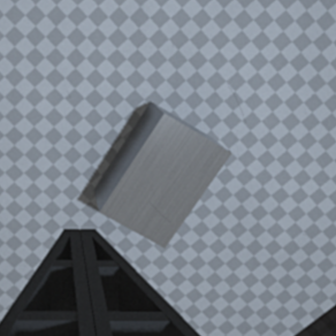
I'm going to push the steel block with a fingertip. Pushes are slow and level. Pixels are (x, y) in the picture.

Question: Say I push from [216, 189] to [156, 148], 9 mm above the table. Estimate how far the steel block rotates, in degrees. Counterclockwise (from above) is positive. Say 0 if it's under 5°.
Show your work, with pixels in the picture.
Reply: In the picture, it goes mostly left.
The center of mass is at [157, 172]. Projected to the push's height, it's at [154, 167].
The push's line passes above the center of mass.
Pushing left, above the center of mass, turns it counterclockwise.
Answer: 39
